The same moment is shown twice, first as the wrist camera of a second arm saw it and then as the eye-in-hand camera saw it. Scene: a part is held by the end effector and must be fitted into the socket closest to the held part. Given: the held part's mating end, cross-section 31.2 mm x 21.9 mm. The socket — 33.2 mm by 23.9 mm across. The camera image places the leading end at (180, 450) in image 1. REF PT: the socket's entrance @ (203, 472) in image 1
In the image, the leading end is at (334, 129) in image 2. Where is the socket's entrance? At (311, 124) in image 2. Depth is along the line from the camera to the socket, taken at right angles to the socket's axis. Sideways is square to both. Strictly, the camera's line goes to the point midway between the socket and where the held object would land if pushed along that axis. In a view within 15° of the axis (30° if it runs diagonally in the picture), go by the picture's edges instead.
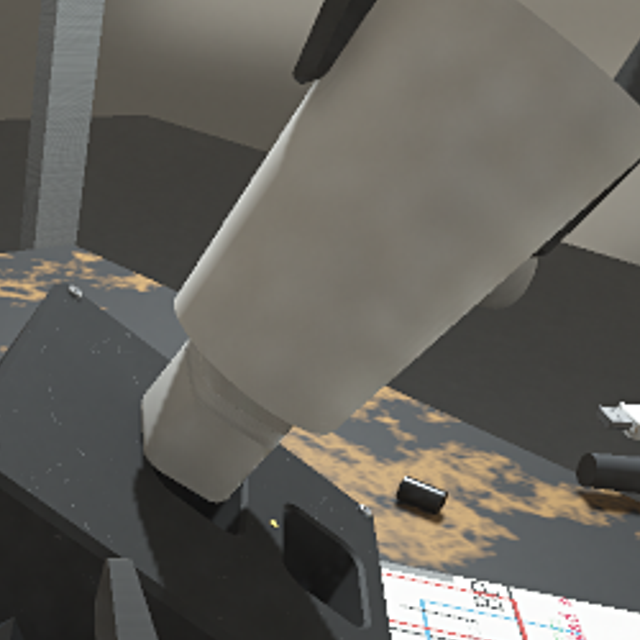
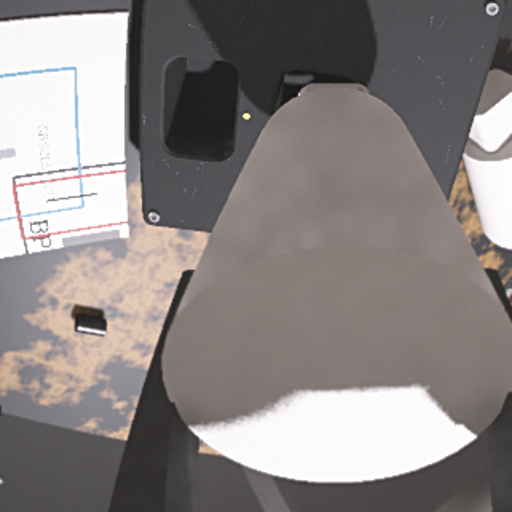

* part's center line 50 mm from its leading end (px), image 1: (333, 270)
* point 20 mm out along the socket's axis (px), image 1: (262, 409)
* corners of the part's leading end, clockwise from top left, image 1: (140, 396), (211, 440), (222, 509), (144, 461)
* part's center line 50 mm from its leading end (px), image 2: (336, 217)
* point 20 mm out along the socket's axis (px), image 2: (307, 149)
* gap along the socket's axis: 1.1 mm
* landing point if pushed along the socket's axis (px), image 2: (334, 127)
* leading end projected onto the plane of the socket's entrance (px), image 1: (177, 453)
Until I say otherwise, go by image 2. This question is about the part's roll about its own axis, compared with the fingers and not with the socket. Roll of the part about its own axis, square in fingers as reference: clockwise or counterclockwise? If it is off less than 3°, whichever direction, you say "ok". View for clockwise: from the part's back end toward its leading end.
ok
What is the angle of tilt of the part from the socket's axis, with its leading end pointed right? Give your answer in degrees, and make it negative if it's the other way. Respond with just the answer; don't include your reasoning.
-1
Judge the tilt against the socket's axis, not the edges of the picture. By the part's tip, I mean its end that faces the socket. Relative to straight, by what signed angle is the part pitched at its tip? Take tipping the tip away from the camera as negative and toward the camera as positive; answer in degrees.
+2°
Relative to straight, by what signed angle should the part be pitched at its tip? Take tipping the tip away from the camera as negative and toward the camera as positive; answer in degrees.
-2°
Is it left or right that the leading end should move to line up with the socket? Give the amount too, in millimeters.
left, 7.4 mm
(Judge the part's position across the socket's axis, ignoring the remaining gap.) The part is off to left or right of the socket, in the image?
Right
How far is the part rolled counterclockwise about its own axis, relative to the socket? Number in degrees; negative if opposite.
+9
